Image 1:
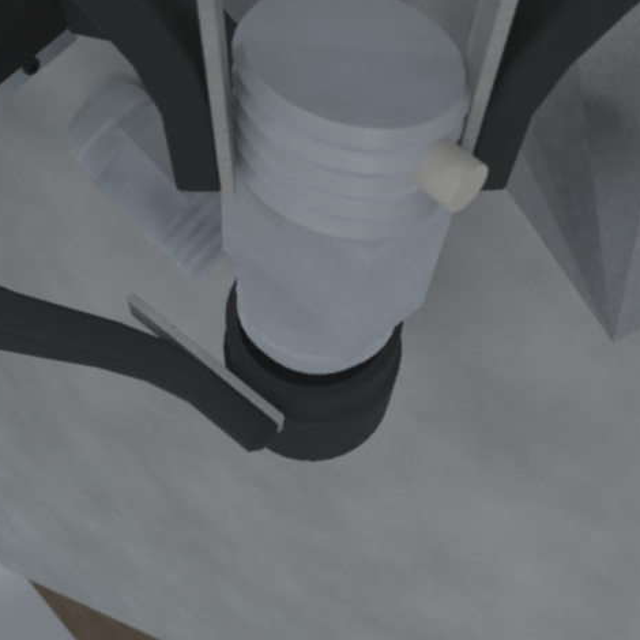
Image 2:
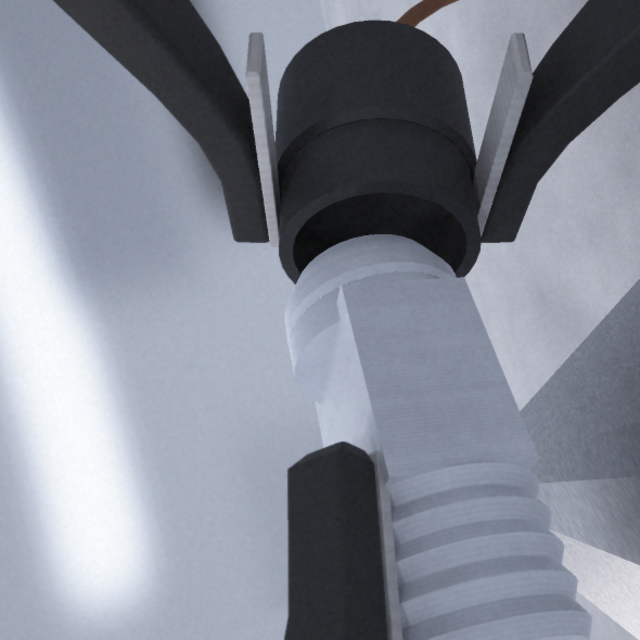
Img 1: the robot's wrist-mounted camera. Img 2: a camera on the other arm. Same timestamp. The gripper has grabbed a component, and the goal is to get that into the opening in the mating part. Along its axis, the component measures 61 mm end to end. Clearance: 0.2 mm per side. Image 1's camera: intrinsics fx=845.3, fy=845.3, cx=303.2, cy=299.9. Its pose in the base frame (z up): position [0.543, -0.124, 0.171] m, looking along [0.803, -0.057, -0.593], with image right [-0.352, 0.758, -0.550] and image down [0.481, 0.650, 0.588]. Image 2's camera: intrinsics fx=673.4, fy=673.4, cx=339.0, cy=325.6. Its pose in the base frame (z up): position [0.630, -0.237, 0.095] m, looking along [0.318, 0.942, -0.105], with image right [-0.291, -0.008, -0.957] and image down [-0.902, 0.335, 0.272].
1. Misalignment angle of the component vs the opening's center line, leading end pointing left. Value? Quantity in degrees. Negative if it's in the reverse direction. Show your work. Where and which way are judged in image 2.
Leading end at [365, 284]
50 mm back along its center line: [447, 577]
If it were straight, that would be at [379, 590]
The difference has a component of 68.6 px right
At about 7.68 px/mm, that's 68.6 / 7.68 = 8.9 mm
Its back end leans asin(8.9 / 50) = 10° that way, so its leading end points left
=> 10
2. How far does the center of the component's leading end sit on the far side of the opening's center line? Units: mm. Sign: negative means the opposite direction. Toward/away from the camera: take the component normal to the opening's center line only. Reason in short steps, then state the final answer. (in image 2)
Image 2: leading end at [365, 284], opening at [379, 253]
Image 1: leading end at [315, 318], opening at [314, 314]
Let g be the gap along the axis, d the offset away from image 2's camera, and s the offset to the right in image 2
s ≈ -2.7 mm
In image 2 it looks 5.1 mm out along the axis: 0.78 g + 0.62 d + 0.01 s = 5.1
In image 1 it looks 0.3 mm across the axis (right is positive): 0.85 d + 0.52 s = 0.3
Solving: g = 5.0 mm, d = 2.0 mm
=> 2.0
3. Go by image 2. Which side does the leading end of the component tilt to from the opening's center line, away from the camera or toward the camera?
Away
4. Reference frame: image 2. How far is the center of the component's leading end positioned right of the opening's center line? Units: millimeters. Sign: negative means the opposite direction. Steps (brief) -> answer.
Leading end at [365, 284], opening at [379, 253]
Gap along the axis ≈ 5.0 mm
Pushed straight in, it lands at [364, 261]
Its miss has a component of 15.3 px left
Scale that way ≈ 5.72 px/mm
Offset = 15.3 / 5.72 = 2.7 mm
=> -2.7
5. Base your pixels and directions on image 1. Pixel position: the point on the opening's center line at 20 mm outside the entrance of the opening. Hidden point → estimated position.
[316, 265]
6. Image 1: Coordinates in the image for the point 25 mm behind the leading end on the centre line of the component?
[327, 232]
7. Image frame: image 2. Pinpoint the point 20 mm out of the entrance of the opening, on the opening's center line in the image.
[385, 353]
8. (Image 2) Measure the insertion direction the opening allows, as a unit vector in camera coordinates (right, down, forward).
[-0.02, -0.84, 0.54]
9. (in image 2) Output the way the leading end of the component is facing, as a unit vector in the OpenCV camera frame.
[-0.19, -0.79, 0.58]
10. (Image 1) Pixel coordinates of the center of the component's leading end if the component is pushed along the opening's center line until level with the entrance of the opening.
[314, 329]
